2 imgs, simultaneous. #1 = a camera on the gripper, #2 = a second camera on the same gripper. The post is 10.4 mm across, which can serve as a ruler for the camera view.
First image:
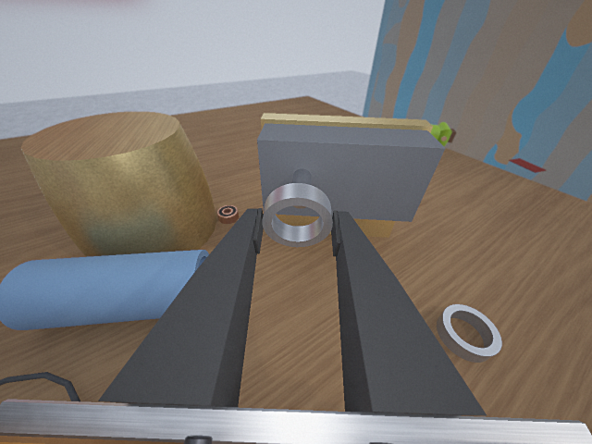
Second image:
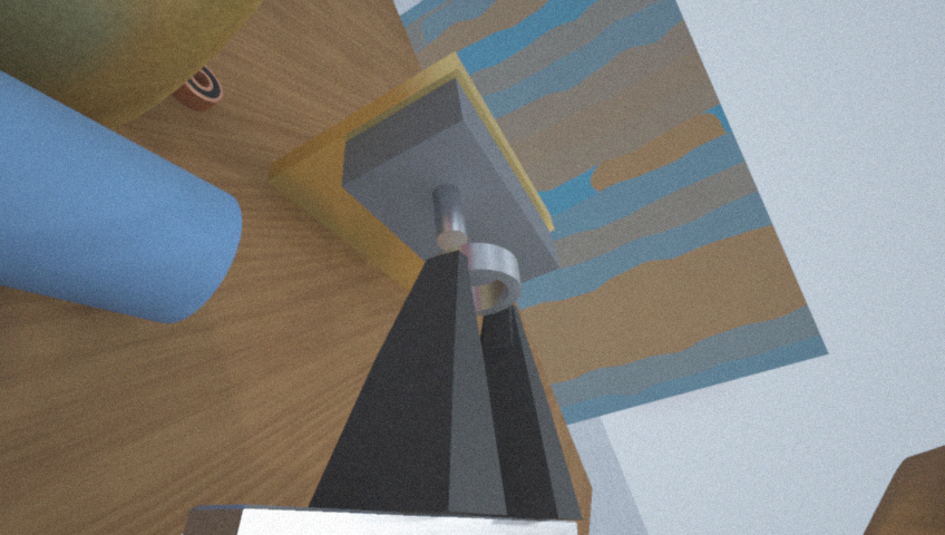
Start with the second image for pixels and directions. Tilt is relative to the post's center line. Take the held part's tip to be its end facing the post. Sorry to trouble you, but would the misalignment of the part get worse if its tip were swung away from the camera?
No

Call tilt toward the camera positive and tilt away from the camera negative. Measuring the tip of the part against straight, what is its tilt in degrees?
+4°

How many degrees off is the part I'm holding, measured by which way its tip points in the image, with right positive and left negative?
3°

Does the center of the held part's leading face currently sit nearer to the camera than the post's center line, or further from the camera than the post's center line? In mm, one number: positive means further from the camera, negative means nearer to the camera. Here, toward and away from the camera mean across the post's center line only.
-3

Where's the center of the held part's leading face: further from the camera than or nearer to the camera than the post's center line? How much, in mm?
3 mm nearer

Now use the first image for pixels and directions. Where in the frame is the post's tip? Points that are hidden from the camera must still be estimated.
[300, 200]

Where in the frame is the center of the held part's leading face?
[297, 209]

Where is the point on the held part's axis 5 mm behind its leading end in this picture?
[297, 217]

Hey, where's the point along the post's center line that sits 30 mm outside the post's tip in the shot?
[296, 245]

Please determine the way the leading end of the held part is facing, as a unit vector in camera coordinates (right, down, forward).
[0.03, -0.71, 0.71]

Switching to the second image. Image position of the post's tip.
[452, 240]

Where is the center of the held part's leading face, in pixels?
[472, 269]

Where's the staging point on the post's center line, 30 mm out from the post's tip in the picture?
[461, 318]

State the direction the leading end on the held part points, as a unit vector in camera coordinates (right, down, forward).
[-0.07, -0.84, 0.54]

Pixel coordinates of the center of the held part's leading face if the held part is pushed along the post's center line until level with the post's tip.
[467, 232]

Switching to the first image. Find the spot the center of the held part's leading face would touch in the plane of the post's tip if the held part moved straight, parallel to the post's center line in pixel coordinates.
[299, 189]
